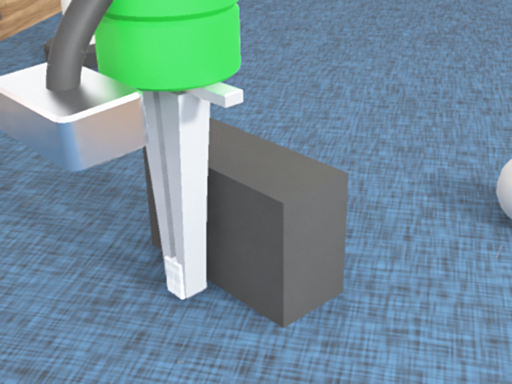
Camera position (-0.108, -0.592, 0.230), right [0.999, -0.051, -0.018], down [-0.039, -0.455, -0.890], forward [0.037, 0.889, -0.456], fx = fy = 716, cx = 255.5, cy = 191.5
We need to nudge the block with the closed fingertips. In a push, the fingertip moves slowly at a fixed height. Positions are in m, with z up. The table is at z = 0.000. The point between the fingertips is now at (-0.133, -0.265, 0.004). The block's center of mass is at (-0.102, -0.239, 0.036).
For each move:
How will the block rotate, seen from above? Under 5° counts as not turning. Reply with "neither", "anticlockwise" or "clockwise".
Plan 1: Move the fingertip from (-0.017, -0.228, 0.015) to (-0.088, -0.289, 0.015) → clockwise
